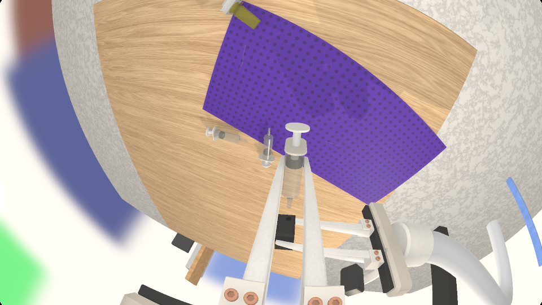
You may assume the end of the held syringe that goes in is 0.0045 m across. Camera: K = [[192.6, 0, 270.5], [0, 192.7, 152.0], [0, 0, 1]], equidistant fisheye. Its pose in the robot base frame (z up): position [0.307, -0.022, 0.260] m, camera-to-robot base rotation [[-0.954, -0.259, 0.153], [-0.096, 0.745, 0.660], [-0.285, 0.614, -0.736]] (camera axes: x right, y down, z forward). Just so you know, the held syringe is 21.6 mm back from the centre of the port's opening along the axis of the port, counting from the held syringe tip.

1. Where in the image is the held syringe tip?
(288, 207)
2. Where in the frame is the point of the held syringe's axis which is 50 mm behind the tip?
(294, 162)
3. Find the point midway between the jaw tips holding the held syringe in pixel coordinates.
(294, 158)
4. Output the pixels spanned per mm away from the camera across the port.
0.7
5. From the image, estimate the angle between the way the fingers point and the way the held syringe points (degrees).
96°
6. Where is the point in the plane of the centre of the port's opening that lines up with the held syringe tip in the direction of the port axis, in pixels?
(287, 222)
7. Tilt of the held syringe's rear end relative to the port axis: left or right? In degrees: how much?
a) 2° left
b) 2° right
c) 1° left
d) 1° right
b
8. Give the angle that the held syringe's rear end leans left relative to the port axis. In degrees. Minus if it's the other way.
-2
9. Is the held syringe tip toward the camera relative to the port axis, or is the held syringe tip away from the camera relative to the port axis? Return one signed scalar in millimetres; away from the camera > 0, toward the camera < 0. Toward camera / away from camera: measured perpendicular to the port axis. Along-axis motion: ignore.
-5.4
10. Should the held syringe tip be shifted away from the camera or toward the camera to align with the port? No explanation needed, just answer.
away
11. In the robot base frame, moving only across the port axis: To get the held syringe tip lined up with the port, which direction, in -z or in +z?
-z
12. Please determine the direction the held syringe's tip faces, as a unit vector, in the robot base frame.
[-0.13, 0.97, 0.22]
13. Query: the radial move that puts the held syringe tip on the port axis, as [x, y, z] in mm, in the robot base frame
[0.1, 1.2, -5.3]
